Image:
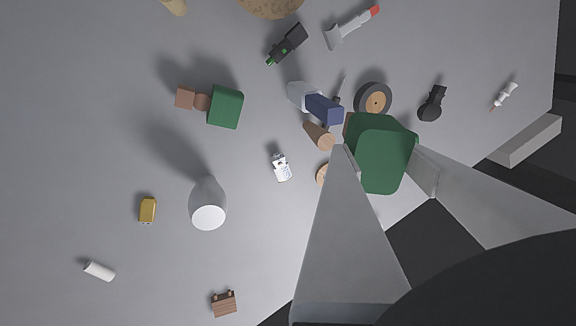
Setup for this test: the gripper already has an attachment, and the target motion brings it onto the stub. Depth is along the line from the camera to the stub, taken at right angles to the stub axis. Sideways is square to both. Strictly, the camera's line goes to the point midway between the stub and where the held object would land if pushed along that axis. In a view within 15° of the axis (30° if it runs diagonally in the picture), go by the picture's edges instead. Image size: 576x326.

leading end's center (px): (356,125)
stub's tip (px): (335,116)
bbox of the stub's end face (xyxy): [327, 106, 344, 126]
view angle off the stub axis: 34 degrees
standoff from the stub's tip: 0.0271 m
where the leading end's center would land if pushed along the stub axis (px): (340,115)
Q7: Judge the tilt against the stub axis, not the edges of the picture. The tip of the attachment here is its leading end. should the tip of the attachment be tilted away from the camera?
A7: no
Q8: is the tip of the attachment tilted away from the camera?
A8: yes
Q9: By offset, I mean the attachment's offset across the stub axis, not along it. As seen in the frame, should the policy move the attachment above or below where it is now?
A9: Below
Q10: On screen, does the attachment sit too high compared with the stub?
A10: Yes
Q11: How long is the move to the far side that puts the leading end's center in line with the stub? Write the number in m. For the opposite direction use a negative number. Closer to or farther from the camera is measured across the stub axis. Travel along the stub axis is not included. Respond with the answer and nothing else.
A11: -0.0035
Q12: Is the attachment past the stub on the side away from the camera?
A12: Yes
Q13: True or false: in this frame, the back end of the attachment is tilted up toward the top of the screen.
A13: False
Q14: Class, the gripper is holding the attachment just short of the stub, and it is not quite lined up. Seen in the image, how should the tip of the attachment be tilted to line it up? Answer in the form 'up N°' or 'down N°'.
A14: down 11°
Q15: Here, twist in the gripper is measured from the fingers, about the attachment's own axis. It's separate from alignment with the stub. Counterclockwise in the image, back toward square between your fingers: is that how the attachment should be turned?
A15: Yes
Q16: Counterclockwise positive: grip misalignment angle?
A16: -8°
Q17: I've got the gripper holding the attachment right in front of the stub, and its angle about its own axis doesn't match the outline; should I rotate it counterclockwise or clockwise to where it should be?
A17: Rotate it 8° counterclockwise.
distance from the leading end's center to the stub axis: 0.0048 m
